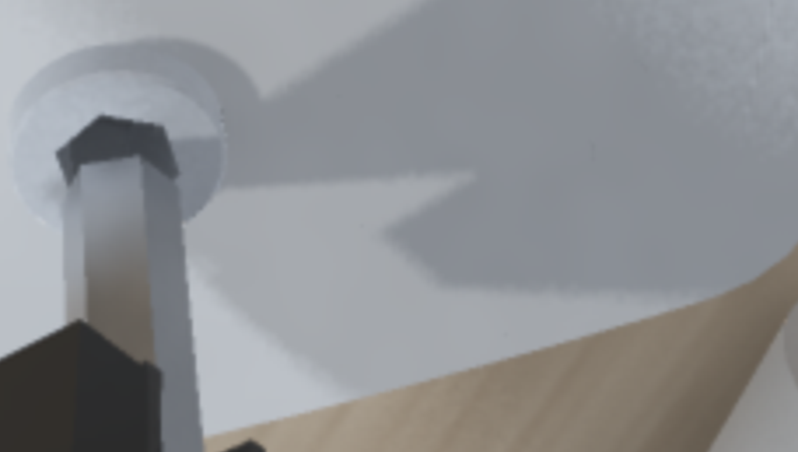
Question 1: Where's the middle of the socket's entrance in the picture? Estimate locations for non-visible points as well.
[118, 163]

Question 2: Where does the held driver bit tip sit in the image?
[119, 191]

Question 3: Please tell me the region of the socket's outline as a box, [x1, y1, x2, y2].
[56, 115, 178, 210]

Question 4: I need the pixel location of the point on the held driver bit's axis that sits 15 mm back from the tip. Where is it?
[129, 339]

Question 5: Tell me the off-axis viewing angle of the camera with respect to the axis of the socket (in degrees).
38 deg

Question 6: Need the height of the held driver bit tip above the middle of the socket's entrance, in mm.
0.6 mm

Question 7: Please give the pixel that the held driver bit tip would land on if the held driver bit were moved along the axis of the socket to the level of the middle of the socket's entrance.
[119, 186]

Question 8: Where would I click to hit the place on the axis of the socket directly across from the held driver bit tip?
[118, 168]

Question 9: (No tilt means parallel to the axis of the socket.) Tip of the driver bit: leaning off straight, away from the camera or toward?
Toward

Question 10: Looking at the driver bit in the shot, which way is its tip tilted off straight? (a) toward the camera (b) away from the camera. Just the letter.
a

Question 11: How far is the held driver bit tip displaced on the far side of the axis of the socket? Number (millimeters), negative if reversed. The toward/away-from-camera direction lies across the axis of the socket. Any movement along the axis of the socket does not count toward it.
2.2

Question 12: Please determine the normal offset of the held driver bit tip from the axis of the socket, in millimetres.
2.2 mm
